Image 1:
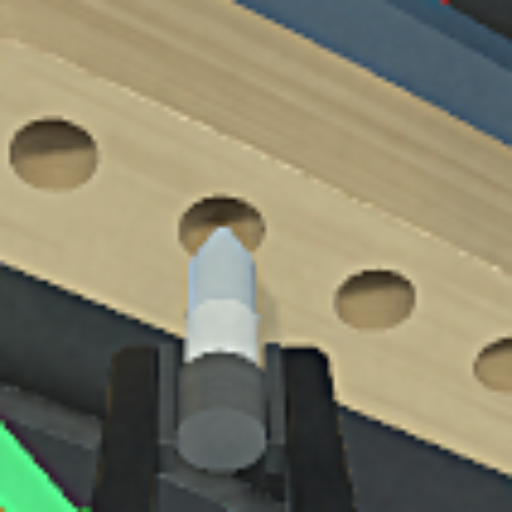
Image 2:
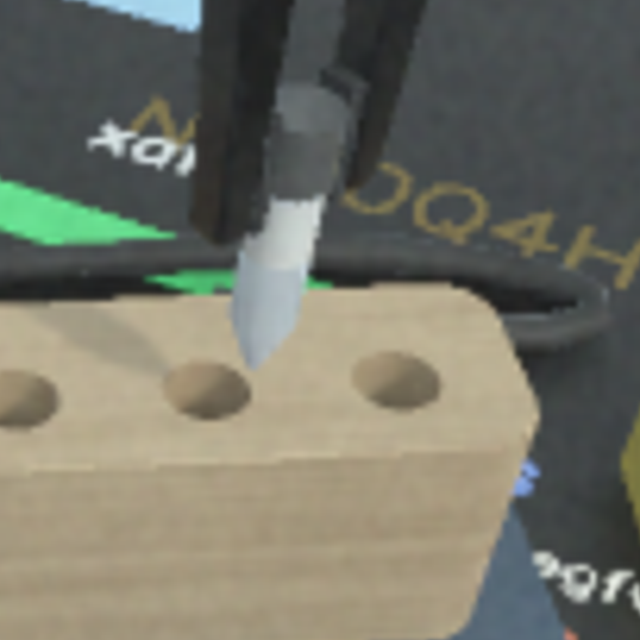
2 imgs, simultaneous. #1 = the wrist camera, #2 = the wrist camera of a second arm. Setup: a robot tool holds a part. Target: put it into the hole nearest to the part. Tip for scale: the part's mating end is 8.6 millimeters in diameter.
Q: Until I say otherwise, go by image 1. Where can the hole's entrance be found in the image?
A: x=221, y=230
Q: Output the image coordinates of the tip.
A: x=222, y=232
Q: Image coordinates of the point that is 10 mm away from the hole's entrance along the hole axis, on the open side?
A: x=222, y=277
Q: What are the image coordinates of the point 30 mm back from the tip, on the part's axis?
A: x=221, y=395
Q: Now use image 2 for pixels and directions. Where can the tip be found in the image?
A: x=253, y=363
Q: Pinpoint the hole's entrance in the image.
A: x=206, y=390
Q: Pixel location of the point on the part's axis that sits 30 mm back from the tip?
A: x=293, y=162
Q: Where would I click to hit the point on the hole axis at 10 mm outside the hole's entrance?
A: x=215, y=331
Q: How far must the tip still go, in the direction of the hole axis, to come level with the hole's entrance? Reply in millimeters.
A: 10 mm
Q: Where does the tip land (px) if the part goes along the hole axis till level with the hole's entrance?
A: x=242, y=420
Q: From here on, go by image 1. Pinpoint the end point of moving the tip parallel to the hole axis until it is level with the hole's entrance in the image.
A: x=222, y=187
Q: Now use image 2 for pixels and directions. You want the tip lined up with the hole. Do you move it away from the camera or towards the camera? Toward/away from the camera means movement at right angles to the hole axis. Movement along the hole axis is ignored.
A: away
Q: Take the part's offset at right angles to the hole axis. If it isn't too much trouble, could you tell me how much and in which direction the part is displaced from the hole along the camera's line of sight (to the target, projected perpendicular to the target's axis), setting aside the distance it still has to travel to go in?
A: 5 mm toward the camera
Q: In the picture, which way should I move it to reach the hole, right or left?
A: left
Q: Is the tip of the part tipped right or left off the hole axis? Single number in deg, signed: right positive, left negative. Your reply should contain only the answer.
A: -1
